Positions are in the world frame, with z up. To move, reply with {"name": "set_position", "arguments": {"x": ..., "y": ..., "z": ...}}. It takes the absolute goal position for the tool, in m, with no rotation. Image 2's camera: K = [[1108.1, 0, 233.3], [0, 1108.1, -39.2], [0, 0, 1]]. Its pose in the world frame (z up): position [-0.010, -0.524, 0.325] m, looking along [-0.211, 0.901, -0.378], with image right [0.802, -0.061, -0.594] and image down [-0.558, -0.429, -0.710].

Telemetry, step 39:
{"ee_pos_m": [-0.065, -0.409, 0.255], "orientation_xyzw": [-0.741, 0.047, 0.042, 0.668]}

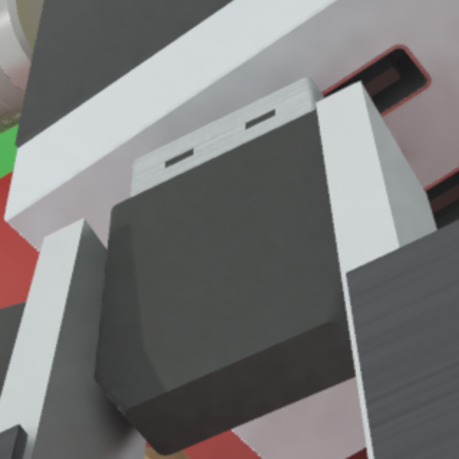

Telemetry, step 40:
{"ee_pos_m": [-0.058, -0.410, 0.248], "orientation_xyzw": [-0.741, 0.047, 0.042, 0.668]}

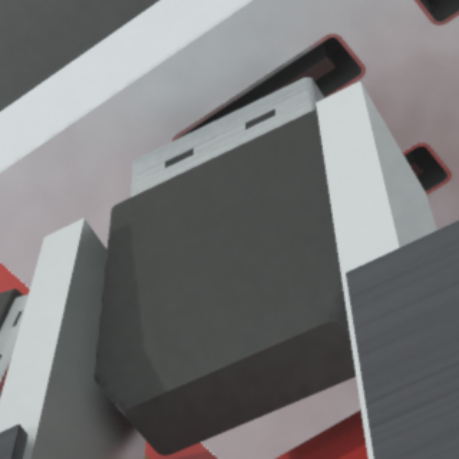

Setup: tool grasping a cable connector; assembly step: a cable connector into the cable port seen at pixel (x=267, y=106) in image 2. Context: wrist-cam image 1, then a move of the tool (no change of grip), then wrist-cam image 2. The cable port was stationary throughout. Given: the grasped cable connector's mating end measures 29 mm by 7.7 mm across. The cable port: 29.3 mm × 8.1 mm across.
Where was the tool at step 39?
[-0.065, -0.409, 0.255]
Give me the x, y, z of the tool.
[-0.058, -0.410, 0.248]
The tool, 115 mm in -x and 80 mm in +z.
{"name": "set_position", "arguments": {"x": -0.173, "y": -0.410, "z": 0.328}}
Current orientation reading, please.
[-0.741, 0.047, 0.042, 0.668]
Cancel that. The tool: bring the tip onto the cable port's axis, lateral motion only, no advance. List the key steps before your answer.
Now at [-0.058, -0.410, 0.248]
Move by [0.005, 0.000, -0.003]
x: -0.058 + 0.005 = -0.053
y: -0.410 + 0.000 = -0.410
z: 0.248 - 0.003 = 0.245
So: {"name": "set_position", "arguments": {"x": -0.053, "y": -0.410, "z": 0.245}}
